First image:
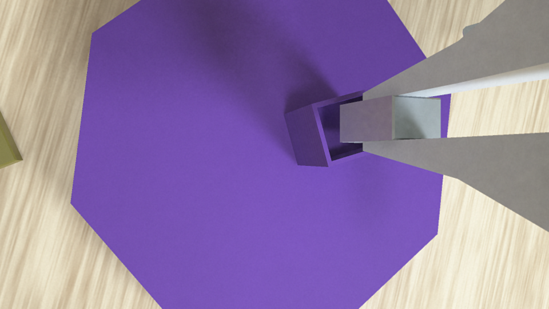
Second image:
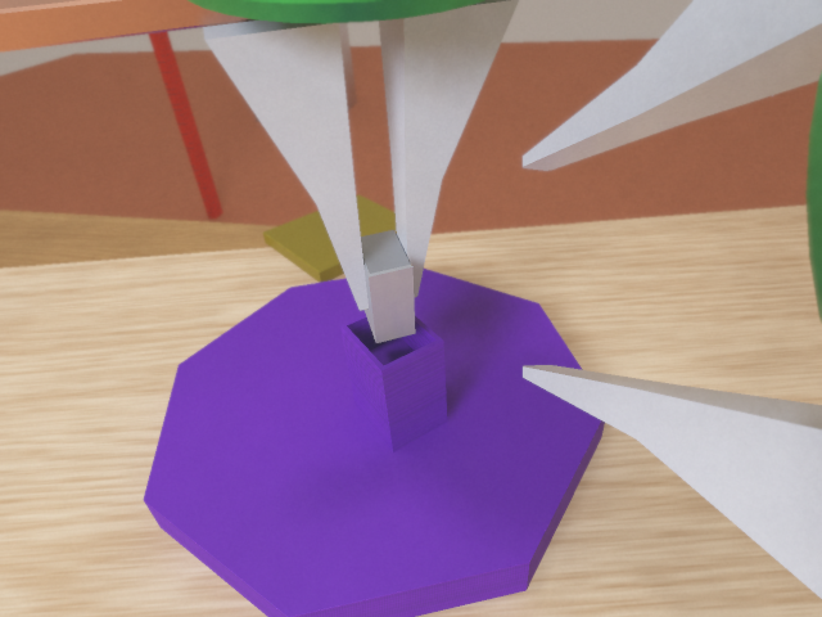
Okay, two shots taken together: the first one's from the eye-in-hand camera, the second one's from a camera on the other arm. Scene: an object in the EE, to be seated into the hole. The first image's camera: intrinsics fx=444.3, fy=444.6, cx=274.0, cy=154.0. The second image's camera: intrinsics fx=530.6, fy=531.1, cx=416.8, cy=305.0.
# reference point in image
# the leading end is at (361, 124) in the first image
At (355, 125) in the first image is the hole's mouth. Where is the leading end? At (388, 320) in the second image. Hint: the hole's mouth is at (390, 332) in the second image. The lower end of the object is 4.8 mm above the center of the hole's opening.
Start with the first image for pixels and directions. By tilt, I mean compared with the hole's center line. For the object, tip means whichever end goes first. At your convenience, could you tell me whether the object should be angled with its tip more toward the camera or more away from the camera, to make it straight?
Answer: Away
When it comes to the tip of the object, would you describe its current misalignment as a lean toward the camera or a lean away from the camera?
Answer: Toward
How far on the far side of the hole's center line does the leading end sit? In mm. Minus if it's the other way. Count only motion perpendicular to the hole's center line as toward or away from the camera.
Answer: -0.3
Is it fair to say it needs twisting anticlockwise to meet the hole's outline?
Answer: Yes
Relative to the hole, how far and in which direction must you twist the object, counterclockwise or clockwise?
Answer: Twist it 16° counterclockwise.
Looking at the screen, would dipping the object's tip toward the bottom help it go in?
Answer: Yes
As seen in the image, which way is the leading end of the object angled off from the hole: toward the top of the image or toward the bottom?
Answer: top
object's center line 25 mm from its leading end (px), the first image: (413, 118)
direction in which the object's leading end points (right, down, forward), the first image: [-0.39, 0.00, 0.92]
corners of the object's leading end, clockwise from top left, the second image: (364, 306), (398, 298), (413, 333), (377, 342)
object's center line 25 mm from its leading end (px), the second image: (382, 256)
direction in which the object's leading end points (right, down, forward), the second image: [0.02, 0.70, 0.71]
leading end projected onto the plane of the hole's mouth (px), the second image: (389, 332)
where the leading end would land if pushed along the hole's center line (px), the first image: (355, 125)
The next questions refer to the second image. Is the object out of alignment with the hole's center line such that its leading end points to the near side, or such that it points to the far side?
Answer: far side
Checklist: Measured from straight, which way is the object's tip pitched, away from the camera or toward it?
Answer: The tip is pitched 9° away from the camera.
